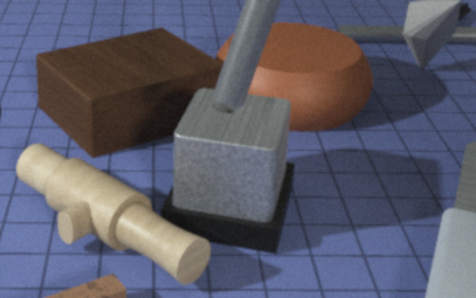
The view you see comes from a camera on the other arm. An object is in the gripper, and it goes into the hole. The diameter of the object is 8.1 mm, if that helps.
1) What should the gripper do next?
Tilt the object's top 16° left and 9° toward the camera, pivoting on its bottom. Move the object 39.1 mm away from the camera. Then guide it straight in.
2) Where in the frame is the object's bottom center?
(228, 100)
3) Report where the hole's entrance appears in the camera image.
(227, 106)
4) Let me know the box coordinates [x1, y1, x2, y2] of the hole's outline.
[212, 99, 242, 113]
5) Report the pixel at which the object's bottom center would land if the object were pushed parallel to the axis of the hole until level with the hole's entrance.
(224, 173)
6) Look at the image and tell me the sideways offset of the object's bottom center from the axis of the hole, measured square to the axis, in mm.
39.1 mm
